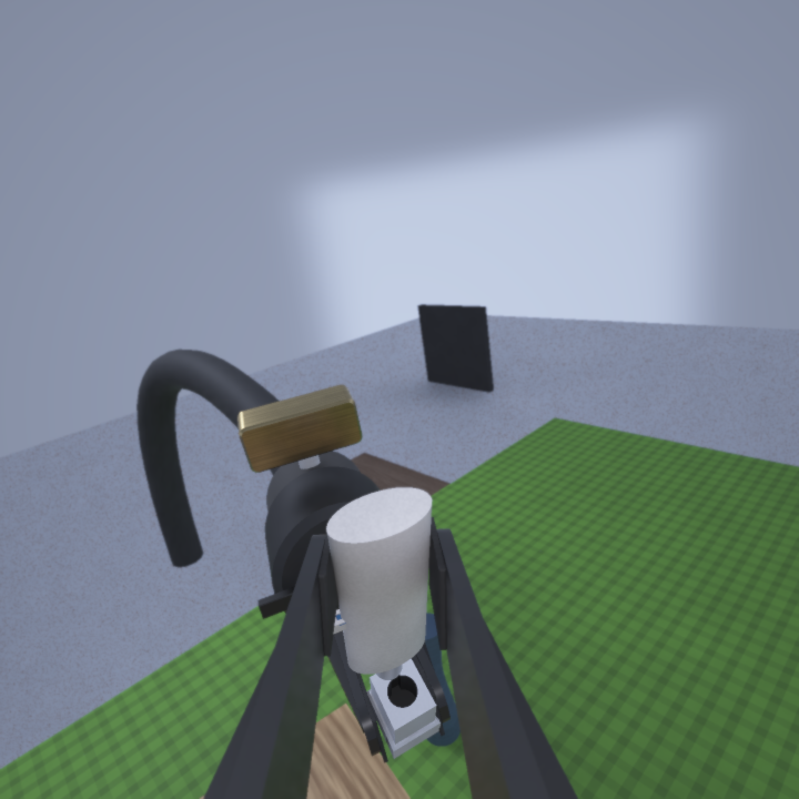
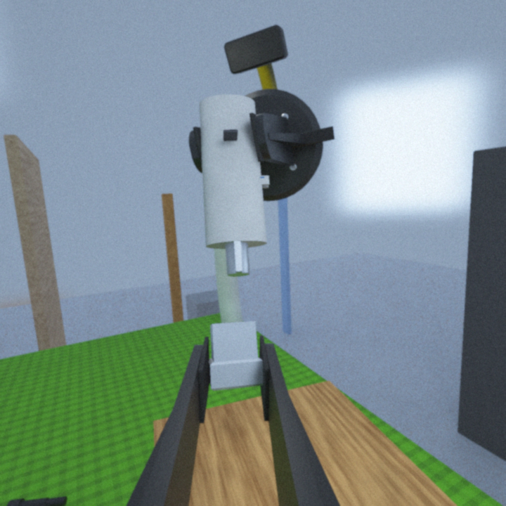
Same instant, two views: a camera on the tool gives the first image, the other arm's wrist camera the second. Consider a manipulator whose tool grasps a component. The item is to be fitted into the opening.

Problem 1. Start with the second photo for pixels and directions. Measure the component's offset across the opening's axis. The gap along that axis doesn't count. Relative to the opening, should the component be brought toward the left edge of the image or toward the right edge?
It should be brought toward the left edge.

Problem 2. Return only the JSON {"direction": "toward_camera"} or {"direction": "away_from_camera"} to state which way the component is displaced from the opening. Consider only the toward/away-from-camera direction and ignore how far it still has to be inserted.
{"direction": "toward_camera"}
